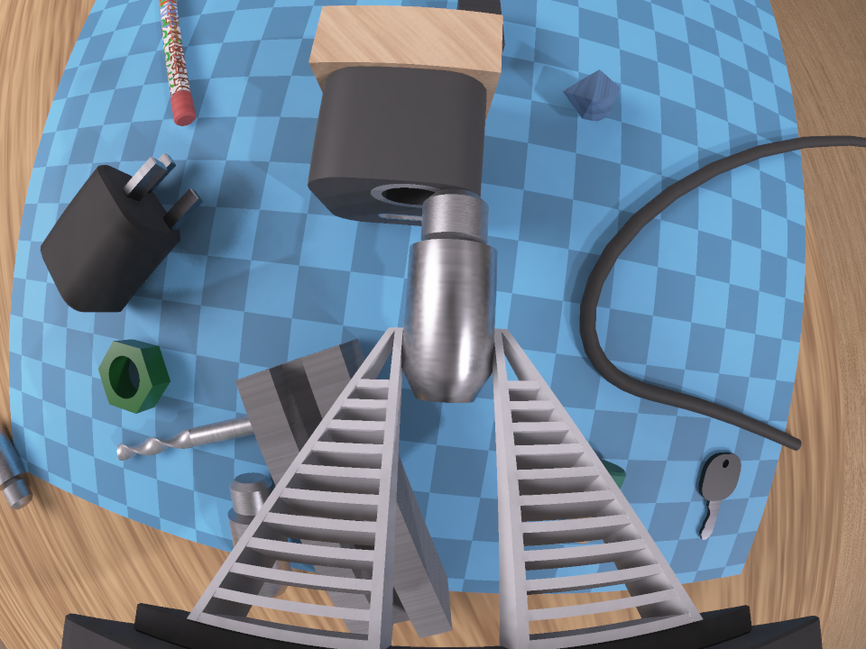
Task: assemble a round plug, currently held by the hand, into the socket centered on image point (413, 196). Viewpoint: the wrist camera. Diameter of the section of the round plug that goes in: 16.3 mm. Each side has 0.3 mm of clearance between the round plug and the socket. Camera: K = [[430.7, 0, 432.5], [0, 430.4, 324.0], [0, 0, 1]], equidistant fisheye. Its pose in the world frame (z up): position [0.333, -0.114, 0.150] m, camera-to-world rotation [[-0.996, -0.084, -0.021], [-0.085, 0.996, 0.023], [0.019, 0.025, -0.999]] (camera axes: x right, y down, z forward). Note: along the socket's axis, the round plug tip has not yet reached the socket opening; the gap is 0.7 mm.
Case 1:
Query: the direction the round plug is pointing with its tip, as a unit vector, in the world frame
[0.02, -1.00, -0.09]
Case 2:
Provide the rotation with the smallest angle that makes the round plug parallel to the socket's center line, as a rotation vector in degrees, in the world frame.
[-5, 0, -1]
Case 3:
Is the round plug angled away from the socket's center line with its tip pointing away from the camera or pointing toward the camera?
away
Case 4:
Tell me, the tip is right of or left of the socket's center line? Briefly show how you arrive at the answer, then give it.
Tip at [456, 197], socket at [413, 196]
Gap along the axis ≈ 0.7 mm
Pushed straight in, it lands at [456, 194]
Its miss has a component of 42.8 px right
Scale that way ≈ 3.91 px/mm
Offset = 42.8 / 3.91 = 10.9 mm
Answer: right
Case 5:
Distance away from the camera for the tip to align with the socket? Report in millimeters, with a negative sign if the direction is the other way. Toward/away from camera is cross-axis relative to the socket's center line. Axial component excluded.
5.8
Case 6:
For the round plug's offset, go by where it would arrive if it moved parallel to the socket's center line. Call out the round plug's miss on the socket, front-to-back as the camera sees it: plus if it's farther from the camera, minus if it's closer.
-5.8 mm
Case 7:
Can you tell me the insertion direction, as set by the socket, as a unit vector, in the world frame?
[0.00, -1.00, 0.00]
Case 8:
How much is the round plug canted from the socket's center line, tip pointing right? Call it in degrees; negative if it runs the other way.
-1
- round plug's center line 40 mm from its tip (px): [447, 358]
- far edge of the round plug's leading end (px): [454, 204]
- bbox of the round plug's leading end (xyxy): [433, 188, 479, 204]
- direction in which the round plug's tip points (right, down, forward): [0.06, -1.00, 0.07]
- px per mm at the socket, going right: 3.8
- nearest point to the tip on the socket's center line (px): [413, 199]
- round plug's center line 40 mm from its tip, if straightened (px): [443, 357]
